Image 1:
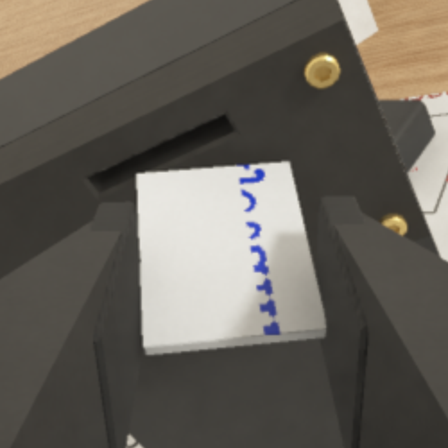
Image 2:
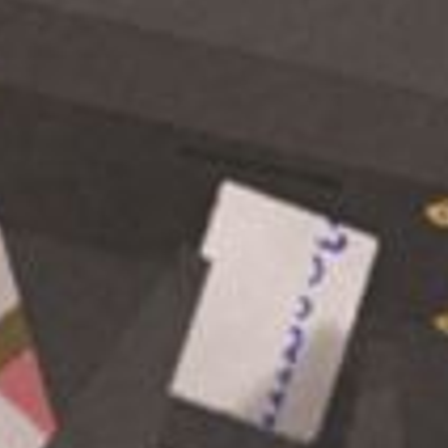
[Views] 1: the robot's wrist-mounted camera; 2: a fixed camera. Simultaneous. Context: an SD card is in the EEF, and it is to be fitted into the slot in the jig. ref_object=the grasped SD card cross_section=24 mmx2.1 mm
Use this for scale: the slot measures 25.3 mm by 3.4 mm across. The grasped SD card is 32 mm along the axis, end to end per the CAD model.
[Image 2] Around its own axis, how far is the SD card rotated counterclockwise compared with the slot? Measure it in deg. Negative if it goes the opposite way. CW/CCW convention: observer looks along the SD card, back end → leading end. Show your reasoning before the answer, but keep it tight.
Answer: Across its leading end, its midline runs from (225, 182) to (375, 240)
Matched to the slot, that would run from (222, 192) to (379, 231)
So it's rolled about 26° clockwise
So: -26
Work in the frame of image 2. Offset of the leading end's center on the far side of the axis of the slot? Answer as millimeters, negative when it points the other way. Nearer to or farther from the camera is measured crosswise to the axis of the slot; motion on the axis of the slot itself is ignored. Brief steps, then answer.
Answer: Image 2: leading end at (300, 212), slot at (256, 169)
Image 1: leading end at (213, 171), slot at (159, 157)
Let g be the gap along the axis, d the offset away from image 2's camera, and s the offset to the right in image 2
s ≈ 8.1 mm
In image 2 it looks 3.5 mm out along the axis: 0.88 g + 0.48 d = 3.5
In image 1 it looks 1.3 mm out along the axis: 0.53 g + 0.79 d - 0.3 s = 1.3
Solving: g = 2.2 mm, d = 3.2 mm
So: 3.2
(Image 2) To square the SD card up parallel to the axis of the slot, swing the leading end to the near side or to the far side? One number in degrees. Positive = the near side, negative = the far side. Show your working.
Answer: If it were straight, the SD card would be seen about 62° from end-on
It's seen about 74° from end-on
Its back end leans 74 - 62 = 12° to the far side, so its leading end points to the near side
So: -12
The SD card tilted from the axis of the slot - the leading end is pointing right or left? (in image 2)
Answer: Left
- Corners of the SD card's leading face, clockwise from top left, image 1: (136, 173), (288, 161), (288, 170), (138, 182)
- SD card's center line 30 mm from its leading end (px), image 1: (234, 329)
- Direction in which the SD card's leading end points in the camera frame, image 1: [-0.12, -0.78, 0.61]
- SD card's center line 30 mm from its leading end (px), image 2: (239, 402)
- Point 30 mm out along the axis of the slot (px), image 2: (190, 343)
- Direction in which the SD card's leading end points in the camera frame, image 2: [0.26, -0.91, 0.31]
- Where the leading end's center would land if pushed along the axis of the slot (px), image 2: (305, 198)
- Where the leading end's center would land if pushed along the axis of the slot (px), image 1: (213, 164)
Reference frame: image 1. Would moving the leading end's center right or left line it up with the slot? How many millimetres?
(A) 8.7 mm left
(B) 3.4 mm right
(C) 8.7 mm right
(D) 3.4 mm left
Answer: A
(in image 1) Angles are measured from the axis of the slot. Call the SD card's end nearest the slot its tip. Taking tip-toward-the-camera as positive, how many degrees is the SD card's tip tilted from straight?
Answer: 11 degrees
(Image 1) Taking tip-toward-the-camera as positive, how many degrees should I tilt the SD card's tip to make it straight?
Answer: -11 degrees
